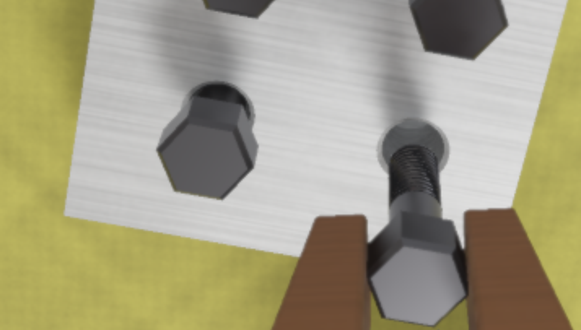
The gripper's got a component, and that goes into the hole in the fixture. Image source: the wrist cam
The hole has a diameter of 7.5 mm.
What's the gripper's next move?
It's lined up and straight, so push it straight in.
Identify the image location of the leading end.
(413, 165)
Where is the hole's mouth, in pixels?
(413, 151)
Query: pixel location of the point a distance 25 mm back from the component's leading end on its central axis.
(418, 284)
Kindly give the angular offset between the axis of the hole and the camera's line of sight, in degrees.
27°
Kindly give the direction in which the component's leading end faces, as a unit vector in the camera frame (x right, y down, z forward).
[-0.03, -0.34, 0.94]
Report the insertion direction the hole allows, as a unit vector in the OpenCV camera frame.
[-0.03, -0.34, 0.94]
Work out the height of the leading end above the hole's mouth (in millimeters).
3.7 mm
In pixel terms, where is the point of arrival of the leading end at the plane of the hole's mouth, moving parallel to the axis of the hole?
(413, 150)
